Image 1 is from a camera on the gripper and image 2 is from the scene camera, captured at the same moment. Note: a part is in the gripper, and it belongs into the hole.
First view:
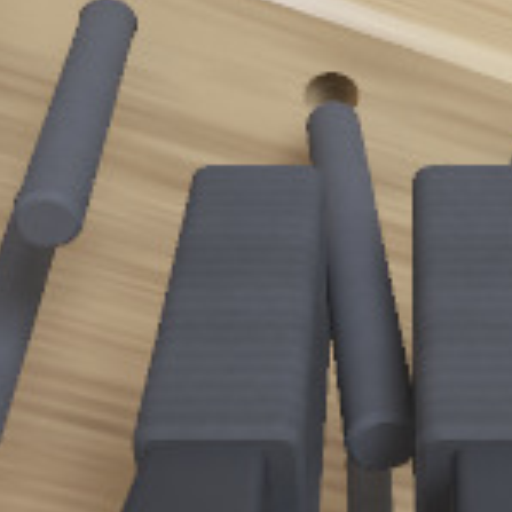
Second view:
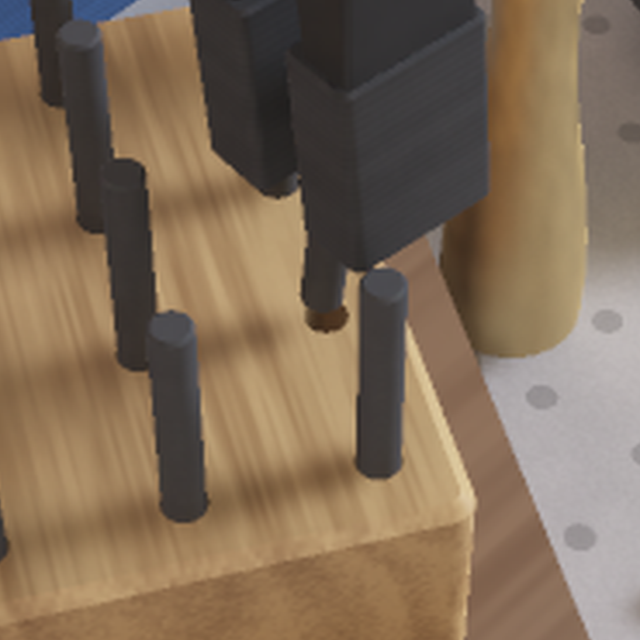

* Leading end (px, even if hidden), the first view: (332,122)
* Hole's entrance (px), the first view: (331,96)
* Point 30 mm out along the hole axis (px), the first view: (336,315)
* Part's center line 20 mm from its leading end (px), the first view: (353,252)
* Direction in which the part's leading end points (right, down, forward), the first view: [-0.13, -0.41, 0.90]
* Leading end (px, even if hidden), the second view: (321,298)
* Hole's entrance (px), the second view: (325,315)
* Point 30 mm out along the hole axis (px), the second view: (325,126)
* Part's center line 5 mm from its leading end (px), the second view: (325,269)
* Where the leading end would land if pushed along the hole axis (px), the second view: (321,318)
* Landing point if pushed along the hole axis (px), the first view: (332,102)
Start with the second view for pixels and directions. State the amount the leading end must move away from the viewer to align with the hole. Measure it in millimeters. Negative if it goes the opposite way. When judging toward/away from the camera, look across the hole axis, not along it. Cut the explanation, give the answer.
0.5
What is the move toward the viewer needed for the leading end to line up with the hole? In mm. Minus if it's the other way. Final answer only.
-0.5
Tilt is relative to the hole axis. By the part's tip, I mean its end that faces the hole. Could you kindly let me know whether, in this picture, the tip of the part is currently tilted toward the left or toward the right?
The tip is tilted toward the left.
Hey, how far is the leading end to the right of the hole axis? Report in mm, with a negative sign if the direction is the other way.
-0.5
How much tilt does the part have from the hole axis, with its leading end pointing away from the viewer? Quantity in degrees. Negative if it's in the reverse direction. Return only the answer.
1
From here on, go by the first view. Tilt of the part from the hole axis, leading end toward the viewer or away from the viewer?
Away
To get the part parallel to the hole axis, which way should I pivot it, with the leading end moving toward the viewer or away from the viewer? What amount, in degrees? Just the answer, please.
3° toward
